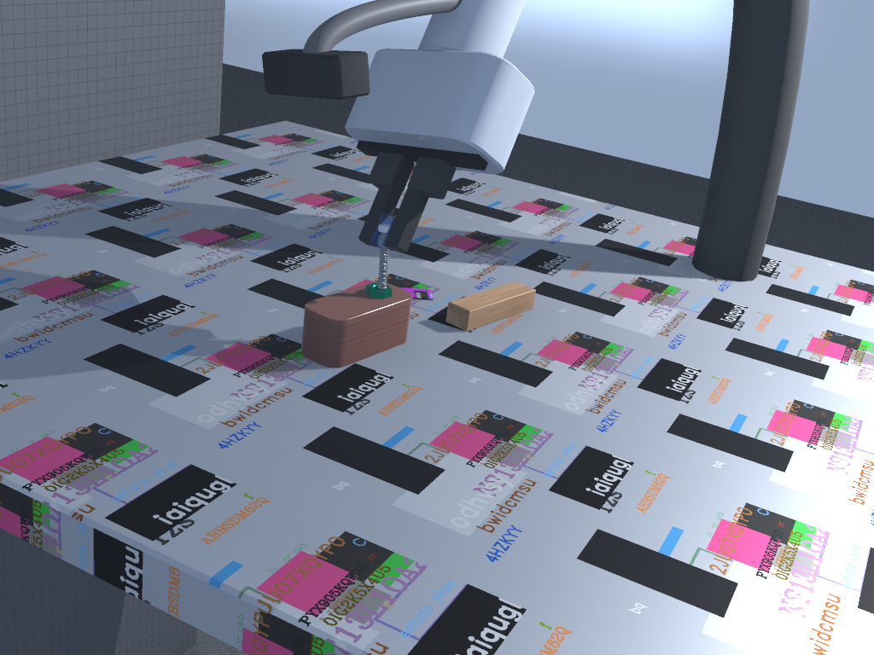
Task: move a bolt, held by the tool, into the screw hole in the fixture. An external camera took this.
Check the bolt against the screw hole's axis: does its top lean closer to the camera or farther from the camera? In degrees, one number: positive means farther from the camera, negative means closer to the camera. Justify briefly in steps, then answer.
If it were straight, the bolt would be seen about 69° from end-on
It's seen about 79° from end-on
Its top leans 79 - 69 = 10° farther from the camera, so its tip points closer to the camera
Answer: 10
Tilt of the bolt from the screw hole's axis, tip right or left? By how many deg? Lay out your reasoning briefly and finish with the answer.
Tip at (382, 287)
30 mm back along its center line: (384, 241)
If it were straight, that would be at (387, 243)
The difference has a component of 2.8 px left
At about 1.58 px/mm, that's 2.8 / 1.58 = 1.8 mm
Its top leans asin(1.8 / 30) = 3° that way, so its tip points right
Answer: 3° right
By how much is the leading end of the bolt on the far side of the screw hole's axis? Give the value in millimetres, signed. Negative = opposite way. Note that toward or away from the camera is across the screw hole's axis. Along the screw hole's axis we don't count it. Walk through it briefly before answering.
Tip at (382, 287), screw hole at (379, 287)
Gap along the axis ≈ 0.7 mm
Pushed straight in, it lands at (382, 288)
Its miss has a component of 1.0 px closer to the camera
Scale that way ≈ 0.57 px/mm
Offset = 1.0 / 0.57 = 1.8 mm
Answer: -1.8
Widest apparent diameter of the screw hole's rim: 12 px
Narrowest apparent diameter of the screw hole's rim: 4 px
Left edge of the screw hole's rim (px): (373, 286)
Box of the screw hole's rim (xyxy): [373, 285, 384, 289]
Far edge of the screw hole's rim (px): (379, 285)
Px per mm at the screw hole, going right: 1.6
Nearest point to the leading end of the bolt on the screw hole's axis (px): (379, 286)
